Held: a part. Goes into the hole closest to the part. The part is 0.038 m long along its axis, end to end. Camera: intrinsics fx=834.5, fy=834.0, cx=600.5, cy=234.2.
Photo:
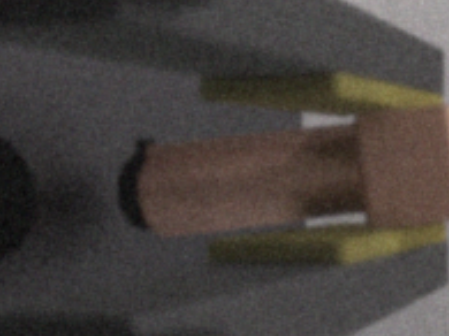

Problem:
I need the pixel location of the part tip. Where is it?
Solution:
x=157, y=198

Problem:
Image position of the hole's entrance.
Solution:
x=147, y=191

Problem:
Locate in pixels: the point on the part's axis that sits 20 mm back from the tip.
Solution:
x=321, y=179

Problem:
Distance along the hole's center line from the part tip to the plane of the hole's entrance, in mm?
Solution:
6.0 mm

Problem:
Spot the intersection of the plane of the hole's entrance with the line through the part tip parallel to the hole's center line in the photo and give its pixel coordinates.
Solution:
x=113, y=198

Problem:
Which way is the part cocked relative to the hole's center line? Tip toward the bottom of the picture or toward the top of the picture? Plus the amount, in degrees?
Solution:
6 degrees down

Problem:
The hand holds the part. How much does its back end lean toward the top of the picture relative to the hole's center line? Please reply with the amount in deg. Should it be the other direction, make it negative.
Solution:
6

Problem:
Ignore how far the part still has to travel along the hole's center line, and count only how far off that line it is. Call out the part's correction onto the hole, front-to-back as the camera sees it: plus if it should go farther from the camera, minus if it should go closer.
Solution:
+6.0 mm

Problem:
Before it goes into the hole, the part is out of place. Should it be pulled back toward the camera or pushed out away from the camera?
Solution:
Pushed out

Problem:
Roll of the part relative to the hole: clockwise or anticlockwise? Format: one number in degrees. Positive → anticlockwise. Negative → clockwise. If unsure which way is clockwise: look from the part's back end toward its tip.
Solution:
0

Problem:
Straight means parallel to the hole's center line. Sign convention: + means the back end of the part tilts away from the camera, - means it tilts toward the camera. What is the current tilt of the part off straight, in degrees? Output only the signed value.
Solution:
+12

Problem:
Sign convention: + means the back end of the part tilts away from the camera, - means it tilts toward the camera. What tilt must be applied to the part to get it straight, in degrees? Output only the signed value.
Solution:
-12

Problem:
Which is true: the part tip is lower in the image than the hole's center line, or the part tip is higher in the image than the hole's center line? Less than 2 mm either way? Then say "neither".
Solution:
neither

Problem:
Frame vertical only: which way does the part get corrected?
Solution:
Toward the top
